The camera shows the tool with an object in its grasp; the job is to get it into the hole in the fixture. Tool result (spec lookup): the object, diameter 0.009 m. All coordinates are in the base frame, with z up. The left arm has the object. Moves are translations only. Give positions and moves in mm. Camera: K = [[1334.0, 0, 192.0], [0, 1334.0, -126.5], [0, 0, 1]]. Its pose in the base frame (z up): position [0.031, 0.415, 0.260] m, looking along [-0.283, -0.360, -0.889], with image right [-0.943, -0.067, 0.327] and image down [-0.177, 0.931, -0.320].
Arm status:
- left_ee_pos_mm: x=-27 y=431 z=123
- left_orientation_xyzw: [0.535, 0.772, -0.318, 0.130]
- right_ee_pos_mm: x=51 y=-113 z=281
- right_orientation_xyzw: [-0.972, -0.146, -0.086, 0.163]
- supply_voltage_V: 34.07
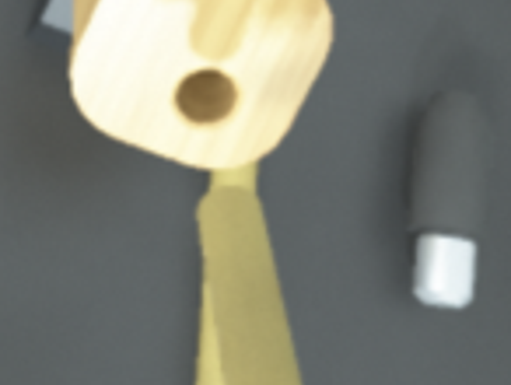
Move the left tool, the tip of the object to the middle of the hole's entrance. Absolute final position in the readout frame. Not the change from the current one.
x=-31 y=410 z=97
